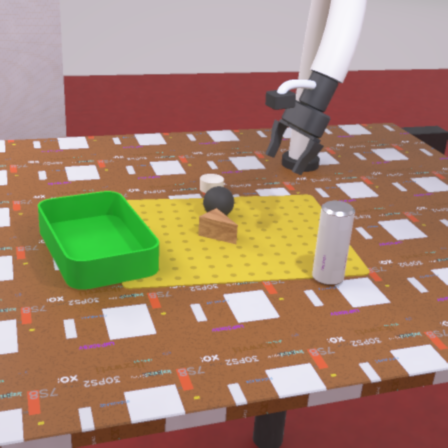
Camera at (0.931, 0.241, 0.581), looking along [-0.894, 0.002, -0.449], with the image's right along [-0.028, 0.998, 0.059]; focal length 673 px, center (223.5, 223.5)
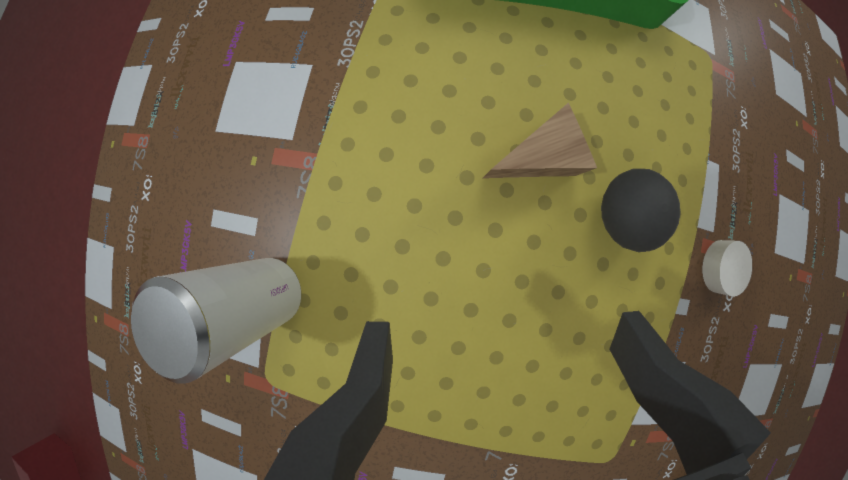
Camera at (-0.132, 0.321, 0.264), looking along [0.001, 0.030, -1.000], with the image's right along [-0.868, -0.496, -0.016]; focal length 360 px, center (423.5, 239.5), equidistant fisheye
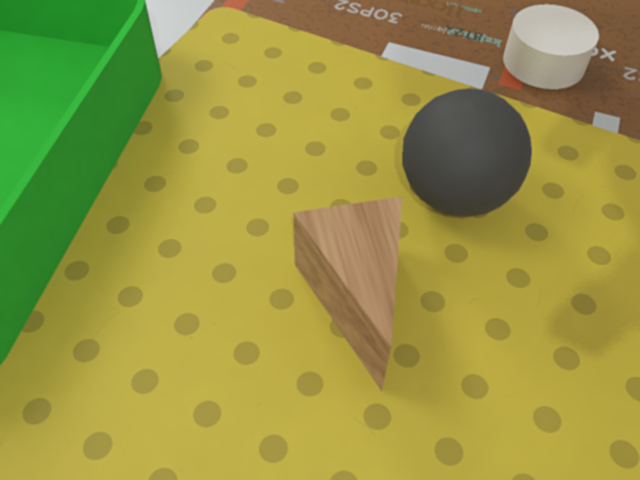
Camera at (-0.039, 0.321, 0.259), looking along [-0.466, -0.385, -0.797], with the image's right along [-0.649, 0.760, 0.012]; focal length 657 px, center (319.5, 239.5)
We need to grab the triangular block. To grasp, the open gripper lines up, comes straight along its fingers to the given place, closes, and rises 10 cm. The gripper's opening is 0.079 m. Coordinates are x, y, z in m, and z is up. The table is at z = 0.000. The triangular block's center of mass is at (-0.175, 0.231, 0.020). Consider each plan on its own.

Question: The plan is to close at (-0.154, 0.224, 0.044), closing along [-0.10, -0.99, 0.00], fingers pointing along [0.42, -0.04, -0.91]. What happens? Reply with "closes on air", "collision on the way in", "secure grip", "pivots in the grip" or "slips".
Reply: closes on air

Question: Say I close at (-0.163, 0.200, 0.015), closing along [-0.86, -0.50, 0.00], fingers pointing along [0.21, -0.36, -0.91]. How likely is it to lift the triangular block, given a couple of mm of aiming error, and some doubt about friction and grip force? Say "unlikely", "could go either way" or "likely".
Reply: could go either way

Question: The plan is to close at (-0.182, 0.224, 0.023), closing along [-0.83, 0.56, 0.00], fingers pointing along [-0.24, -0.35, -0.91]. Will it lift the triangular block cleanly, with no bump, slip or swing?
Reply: Yes.
